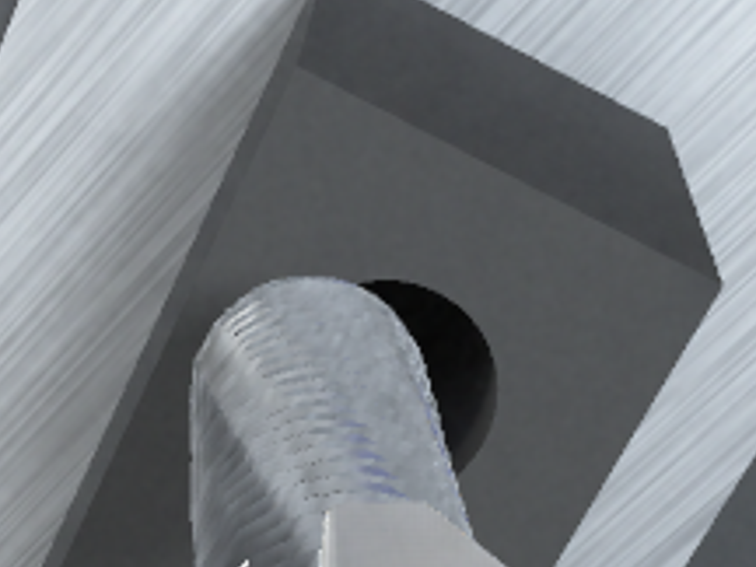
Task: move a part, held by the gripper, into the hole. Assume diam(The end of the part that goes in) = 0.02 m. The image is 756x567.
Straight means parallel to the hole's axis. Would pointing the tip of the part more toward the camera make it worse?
No

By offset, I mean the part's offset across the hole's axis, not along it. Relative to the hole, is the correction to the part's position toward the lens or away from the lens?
Away from the lens

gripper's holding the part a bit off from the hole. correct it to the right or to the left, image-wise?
to the right

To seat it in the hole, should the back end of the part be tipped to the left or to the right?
left

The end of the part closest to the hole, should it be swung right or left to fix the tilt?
It should be swung right.
